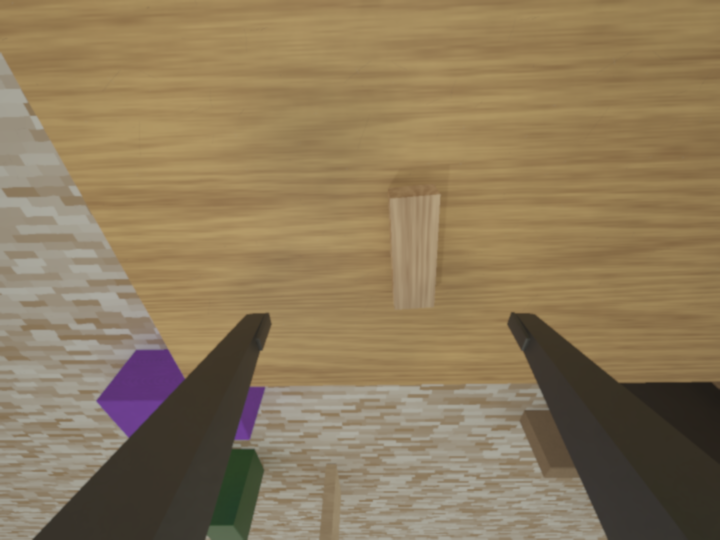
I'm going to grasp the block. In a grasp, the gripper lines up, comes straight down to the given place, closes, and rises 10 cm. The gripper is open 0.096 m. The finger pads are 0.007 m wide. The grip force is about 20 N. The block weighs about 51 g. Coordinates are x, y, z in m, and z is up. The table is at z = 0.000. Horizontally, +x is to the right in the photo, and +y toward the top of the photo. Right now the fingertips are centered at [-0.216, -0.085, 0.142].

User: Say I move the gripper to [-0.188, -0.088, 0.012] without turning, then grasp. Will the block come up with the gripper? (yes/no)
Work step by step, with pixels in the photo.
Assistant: Open fingertips: [350, 202] and [477, 201]
Their height above the table: 0.012 m
Way in: clear.
The fingers overlap it by 0.011 m from their tips.
Width at the pads: 0.035 m
Once gripped, the pads press on it about 5° from head-on.
Weight: about 51 g
Center of mass: [412, 252], 0.045 m horizontally from the middle of where it's gripped
The pads can hold that.
Answer: yes

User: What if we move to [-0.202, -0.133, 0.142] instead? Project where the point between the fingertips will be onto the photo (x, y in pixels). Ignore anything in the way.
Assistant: [412, 389]

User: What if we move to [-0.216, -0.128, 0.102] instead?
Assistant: [380, 324]
